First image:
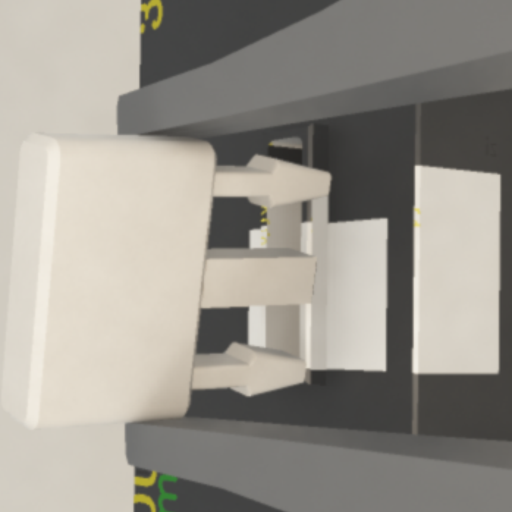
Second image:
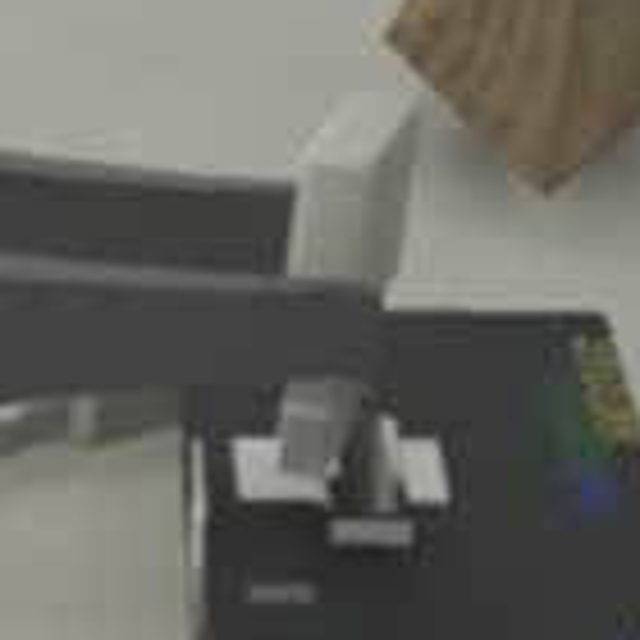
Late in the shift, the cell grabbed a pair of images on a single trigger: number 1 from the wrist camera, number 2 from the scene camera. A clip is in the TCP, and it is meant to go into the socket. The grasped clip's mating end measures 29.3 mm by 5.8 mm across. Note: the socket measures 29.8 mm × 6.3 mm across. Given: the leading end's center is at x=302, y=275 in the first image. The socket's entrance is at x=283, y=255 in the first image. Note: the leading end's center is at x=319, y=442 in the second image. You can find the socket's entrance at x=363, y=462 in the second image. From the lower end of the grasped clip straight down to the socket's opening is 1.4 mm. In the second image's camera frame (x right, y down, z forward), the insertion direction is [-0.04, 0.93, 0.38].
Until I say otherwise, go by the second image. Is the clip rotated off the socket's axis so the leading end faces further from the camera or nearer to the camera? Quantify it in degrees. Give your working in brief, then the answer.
Leading end at x=319, y=442
30 mm back along its center line: x=355, y=197
If it were straight, that would be at x=329, y=199
The difference has a component of 5.4 px further from the camera
At about 2.86 px/mm, that's 5.4 / 2.86 = 1.9 mm
Its back end leans asin(1.9 / 30) = 4° that way, so its leading end points nearer to the camera
=> nearer, 4°

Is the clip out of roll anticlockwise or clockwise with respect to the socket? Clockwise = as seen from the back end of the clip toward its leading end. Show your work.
Across its leading end, its midline runs from x=295, y=437 to x=343, y=446
Matched to the socket, that would run from x=295, y=439 to x=344, y=444
So it's rolled about 14° clockwise
=> clockwise

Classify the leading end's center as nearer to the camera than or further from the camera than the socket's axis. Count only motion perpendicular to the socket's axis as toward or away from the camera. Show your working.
The second image: leading end at x=319, y=442, socket at x=363, y=462
The first image: leading end at x=302, y=275, socket at x=283, y=255
Let g be the gap along the axis, d the offset away from the second image's camera, and s the offset to the right in the second image
s ≈ -5.2 mm
In the second image it looks 2.2 mm out along the axis: 0.93 g + 0.38 d = 2.2
In the first image it looks 2.4 mm across the axis (down is positive): 1.0 d + 0.01 s = 2.4
Solving: g = 1.4 mm, d = 2.5 mm
=> further

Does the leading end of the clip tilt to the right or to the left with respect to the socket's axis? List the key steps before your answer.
Leading end at x=319, y=442
30 mm back along its center line: x=355, y=197
If it were straight, that would be at x=329, y=199
The difference has a component of 25.1 px to the right
At about 8.71 px/mm, that's 25.1 / 8.71 = 2.9 mm
Its back end leans asin(2.9 / 30) = 6° that way, so its leading end points to the left
=> left

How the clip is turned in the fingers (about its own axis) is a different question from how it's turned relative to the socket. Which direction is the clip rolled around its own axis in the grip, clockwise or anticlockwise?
clockwise

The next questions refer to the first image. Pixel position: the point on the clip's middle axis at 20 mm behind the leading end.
x=165, y=279

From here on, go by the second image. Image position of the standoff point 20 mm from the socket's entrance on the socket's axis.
x=370, y=302

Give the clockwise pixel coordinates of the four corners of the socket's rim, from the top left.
x=329, y=414, x=381, y=415, x=399, y=513, x=343, y=512

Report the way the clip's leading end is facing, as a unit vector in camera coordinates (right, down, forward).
[-0.14, 0.94, 0.32]

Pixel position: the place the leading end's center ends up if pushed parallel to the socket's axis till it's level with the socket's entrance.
x=319, y=453

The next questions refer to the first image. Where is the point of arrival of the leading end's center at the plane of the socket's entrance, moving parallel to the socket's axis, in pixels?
x=311, y=275

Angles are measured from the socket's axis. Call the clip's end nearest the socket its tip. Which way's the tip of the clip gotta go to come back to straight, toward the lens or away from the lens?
Away

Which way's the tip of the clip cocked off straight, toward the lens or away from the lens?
Toward

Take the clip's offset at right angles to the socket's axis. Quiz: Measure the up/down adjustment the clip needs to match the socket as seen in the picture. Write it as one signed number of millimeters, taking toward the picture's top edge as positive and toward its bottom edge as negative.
+2.4 mm

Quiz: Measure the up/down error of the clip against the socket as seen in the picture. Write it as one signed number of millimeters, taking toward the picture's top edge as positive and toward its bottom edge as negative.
-2.4 mm
